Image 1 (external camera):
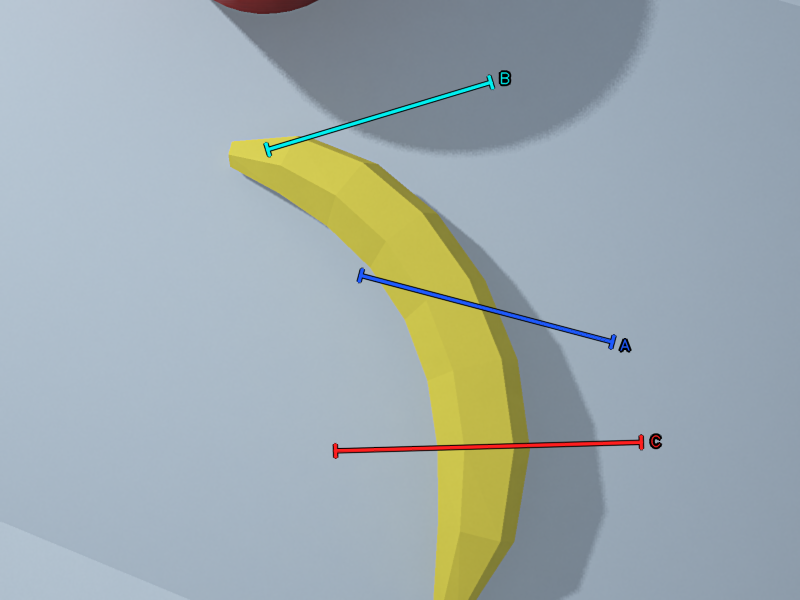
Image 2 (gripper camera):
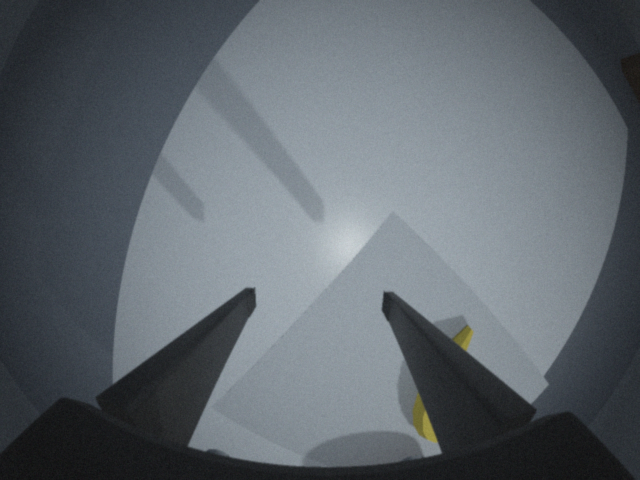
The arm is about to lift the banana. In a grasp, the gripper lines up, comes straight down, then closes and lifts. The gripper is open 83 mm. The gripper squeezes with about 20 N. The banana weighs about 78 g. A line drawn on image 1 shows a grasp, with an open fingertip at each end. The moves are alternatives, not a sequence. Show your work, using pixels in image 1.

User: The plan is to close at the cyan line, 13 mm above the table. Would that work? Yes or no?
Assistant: Open fingertips: (267, 149) and (490, 82)
Way in: a finger hits the banana at (269, 160).
Answer: No

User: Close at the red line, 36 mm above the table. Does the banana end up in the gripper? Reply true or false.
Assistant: Open fingertips: (335, 450) and (641, 442)
Way in: clear.
Between the pads: nothing. They close 11 mm short of it.
Answer: false
